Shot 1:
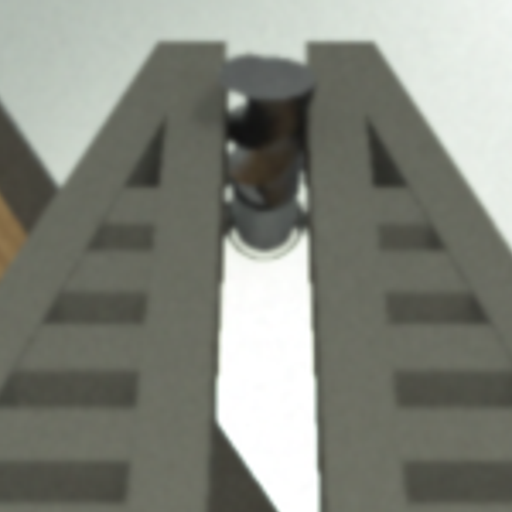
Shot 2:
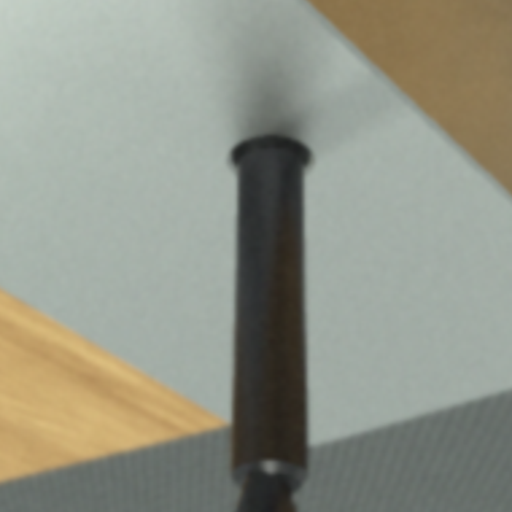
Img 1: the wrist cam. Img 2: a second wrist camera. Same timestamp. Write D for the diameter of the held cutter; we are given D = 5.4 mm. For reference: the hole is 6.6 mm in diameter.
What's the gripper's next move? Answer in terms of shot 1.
It's lined up and straight, so guide it straight in.
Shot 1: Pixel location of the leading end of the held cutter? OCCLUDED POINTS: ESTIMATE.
(264, 222)
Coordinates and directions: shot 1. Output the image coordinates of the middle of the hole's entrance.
(264, 220)
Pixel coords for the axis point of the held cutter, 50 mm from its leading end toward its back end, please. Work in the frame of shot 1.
(266, 108)
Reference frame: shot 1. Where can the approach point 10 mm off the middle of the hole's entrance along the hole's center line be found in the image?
(264, 203)
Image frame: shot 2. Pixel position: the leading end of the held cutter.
(270, 161)
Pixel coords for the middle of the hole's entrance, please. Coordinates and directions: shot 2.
(270, 161)
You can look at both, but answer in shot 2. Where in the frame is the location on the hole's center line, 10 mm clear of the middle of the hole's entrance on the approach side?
(270, 270)
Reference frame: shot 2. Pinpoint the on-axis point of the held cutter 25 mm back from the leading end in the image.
(269, 467)
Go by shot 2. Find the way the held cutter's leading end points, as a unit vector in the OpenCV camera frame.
[0.01, -0.71, 0.71]
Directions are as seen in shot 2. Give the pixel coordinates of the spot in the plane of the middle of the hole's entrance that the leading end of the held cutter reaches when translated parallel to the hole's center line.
(270, 159)
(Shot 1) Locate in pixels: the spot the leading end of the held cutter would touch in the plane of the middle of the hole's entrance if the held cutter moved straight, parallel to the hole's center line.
(264, 222)
